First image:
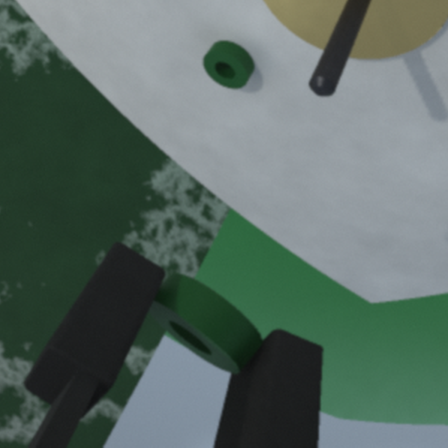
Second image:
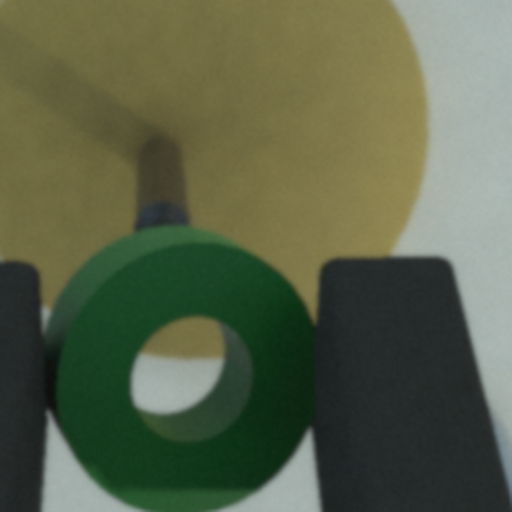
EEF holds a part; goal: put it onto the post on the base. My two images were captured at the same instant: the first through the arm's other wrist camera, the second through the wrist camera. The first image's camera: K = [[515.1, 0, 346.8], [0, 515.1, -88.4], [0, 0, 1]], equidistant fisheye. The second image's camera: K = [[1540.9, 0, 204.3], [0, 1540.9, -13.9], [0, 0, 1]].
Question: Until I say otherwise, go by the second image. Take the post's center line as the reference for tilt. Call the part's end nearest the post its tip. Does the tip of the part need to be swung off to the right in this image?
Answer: Yes.

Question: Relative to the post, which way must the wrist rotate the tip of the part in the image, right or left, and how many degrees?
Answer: Right, 14 degrees

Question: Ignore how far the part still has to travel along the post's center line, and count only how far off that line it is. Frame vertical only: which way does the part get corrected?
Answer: Toward the bottom
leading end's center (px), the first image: [215, 310]
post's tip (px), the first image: [320, 91]
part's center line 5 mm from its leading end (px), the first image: [199, 327]
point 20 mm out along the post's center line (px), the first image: [294, 148]
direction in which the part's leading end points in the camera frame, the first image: [0.46, -0.29, 0.84]
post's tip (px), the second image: [162, 233]
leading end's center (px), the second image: [167, 354]
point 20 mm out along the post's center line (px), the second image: [163, 271]
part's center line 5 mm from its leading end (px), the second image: [183, 370]
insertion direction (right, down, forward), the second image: [-0.03, -0.06, 1.00]
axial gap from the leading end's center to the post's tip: 63.2 mm
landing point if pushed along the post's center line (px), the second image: [163, 207]
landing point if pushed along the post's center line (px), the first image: [314, 97]

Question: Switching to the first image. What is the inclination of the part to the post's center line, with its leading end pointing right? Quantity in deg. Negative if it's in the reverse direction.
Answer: 14

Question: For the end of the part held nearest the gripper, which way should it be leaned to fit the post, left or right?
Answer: right
